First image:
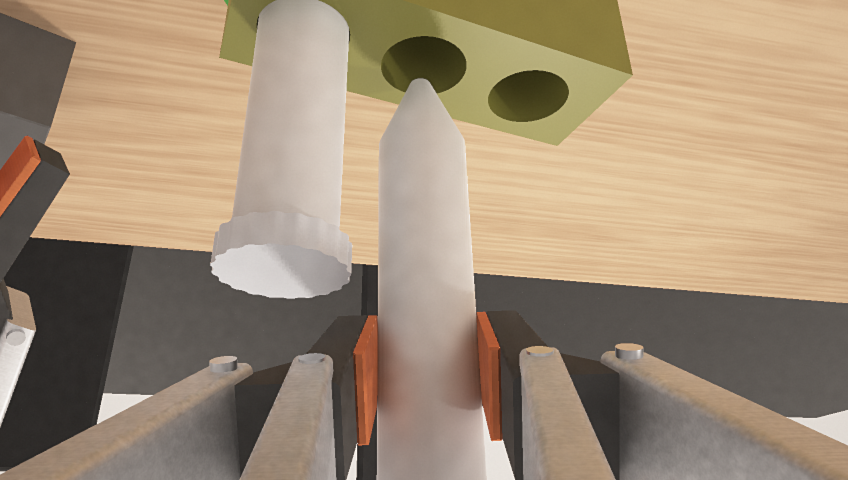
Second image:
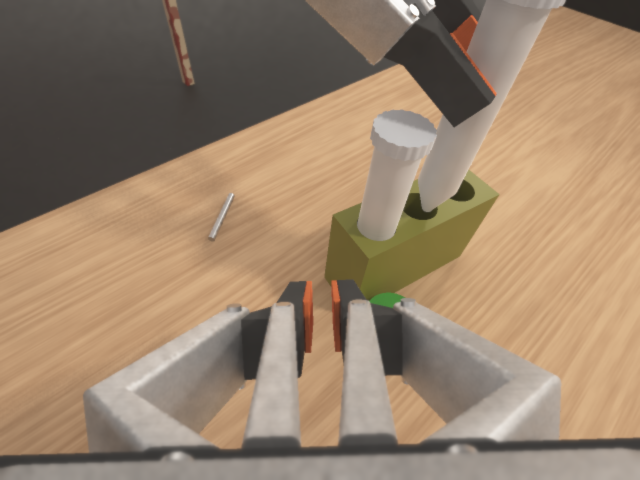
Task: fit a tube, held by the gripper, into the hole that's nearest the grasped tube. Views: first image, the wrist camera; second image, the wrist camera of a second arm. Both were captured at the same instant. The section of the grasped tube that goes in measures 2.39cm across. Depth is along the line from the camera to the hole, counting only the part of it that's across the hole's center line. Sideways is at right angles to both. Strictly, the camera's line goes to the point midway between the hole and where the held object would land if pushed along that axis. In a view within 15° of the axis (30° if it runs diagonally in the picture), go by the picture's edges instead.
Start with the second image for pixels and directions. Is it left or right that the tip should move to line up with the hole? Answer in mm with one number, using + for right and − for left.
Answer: -5

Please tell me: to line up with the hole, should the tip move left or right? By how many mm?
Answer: 5 mm left
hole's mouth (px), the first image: (423,67)
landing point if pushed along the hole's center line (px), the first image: (420,79)
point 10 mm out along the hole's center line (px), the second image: (423,195)
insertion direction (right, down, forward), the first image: [-0.02, -0.89, 0.45]
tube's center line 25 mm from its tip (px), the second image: (439,179)

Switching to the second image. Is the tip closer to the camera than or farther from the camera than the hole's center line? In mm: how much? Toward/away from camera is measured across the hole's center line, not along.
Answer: 2 mm closer
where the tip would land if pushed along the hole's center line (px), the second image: (425,210)
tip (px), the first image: (420,85)
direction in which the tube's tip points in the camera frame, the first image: [-0.03, -0.90, 0.44]
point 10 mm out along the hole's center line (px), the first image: (424,95)

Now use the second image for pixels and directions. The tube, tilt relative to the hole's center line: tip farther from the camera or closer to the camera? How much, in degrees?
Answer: 0°
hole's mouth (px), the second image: (418,206)
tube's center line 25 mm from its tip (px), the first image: (422,157)

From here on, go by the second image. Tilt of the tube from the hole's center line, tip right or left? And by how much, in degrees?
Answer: 1° left
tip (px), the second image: (426,208)

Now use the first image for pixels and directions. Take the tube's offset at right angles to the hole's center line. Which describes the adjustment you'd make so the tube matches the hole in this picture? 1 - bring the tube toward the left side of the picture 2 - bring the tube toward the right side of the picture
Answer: 2

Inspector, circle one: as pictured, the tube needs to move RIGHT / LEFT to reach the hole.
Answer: Right

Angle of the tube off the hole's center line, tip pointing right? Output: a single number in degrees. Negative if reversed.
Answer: -1
